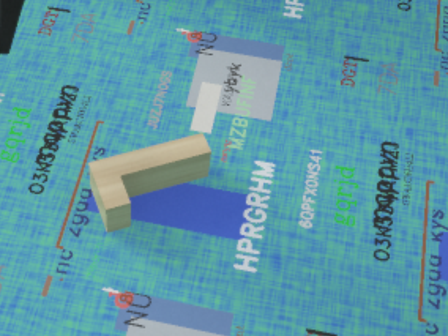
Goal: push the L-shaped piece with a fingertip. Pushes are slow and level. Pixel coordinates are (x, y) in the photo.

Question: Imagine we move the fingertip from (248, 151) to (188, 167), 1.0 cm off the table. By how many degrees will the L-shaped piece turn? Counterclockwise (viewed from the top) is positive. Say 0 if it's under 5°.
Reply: 0
